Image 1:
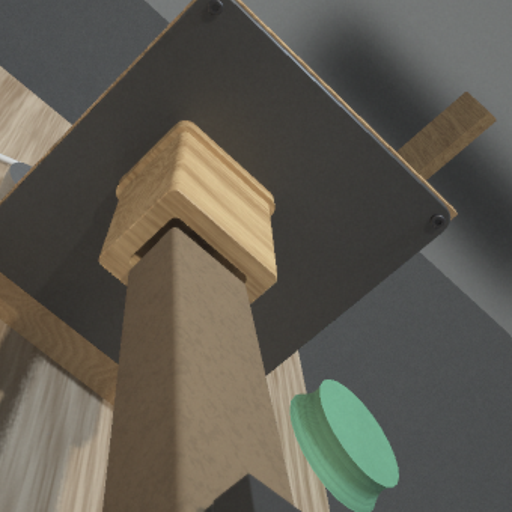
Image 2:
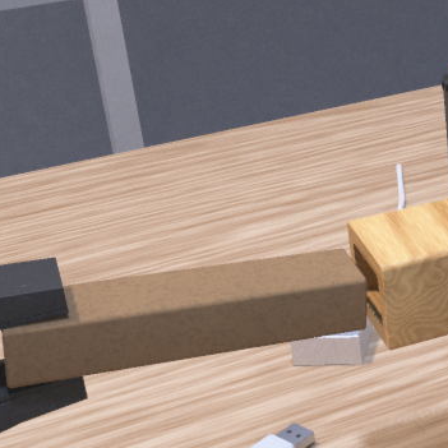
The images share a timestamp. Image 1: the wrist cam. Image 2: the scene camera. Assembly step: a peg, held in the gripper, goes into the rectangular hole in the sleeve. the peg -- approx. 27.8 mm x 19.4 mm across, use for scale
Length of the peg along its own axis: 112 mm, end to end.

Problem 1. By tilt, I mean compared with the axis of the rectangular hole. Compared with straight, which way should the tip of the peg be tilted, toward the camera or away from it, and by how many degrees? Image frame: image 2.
Toward the camera, 4°
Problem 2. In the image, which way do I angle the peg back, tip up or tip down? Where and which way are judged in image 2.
Tip up
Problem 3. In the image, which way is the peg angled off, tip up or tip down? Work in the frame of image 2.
Tip down
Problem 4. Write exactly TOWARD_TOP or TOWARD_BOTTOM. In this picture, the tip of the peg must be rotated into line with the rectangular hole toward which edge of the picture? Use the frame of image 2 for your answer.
TOWARD_TOP
